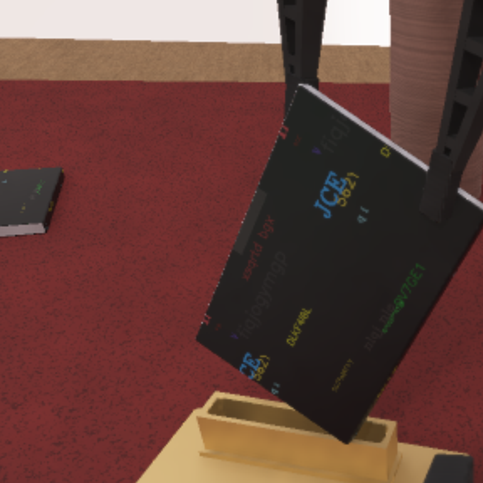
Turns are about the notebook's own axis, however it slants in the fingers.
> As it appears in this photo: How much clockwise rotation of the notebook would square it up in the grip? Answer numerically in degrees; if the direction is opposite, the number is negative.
15
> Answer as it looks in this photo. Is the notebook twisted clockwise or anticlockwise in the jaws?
anticlockwise
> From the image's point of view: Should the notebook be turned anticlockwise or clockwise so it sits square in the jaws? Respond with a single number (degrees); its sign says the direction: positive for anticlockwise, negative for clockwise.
-15
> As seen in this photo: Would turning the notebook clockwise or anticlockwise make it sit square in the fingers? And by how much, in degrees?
clockwise, 15 deg
